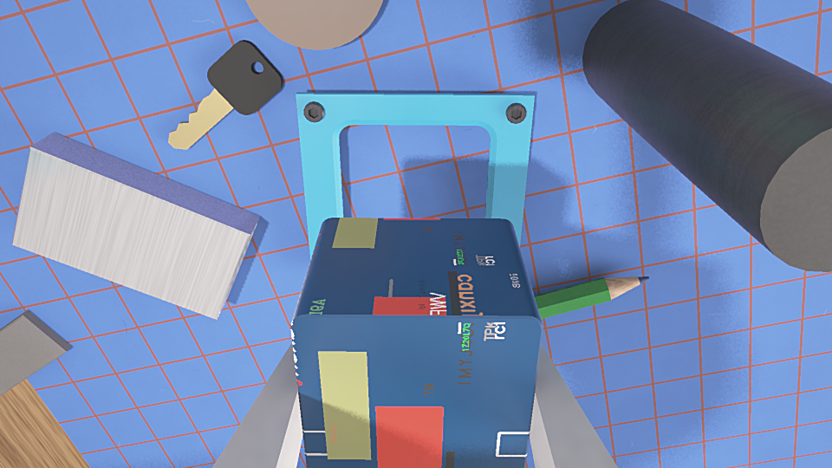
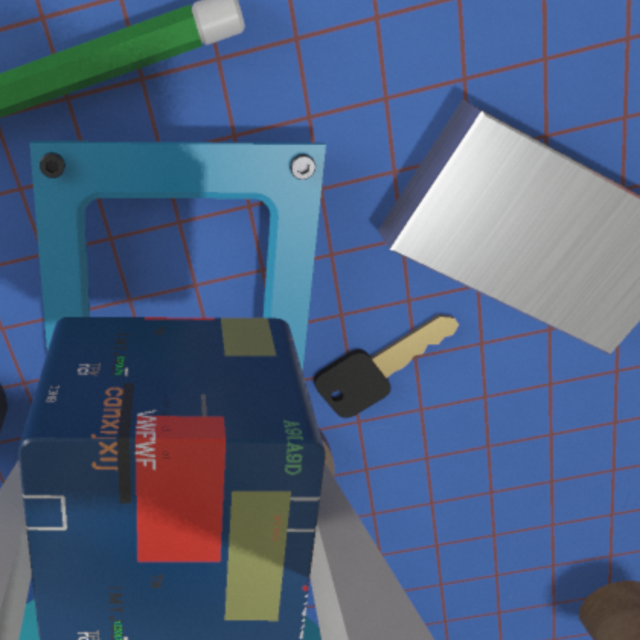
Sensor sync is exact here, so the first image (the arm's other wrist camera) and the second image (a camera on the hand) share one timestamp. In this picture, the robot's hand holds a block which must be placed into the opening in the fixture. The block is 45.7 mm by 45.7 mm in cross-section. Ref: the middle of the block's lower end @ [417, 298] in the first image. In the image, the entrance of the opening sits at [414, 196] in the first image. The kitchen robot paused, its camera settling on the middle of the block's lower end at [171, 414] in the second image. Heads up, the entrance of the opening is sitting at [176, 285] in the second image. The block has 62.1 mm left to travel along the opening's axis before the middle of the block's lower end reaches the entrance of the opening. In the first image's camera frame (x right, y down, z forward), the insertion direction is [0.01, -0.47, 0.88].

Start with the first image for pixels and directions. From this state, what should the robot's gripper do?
It's lined up and straight, so push it straight in.
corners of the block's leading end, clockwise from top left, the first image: [320, 216], [514, 217], [501, 369], [331, 367]
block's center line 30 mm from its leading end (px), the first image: [416, 379]
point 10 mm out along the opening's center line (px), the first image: [414, 209]
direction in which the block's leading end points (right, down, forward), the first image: [0.01, -0.47, 0.88]
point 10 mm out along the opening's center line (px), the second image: [177, 301]
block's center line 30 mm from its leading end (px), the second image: [171, 515]
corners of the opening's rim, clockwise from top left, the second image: [83, 198], [272, 200], [260, 362], [91, 361]
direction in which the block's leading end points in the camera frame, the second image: [0.01, -0.47, 0.88]
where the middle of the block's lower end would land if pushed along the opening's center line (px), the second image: [172, 286]
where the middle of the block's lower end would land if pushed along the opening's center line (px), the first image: [417, 195]
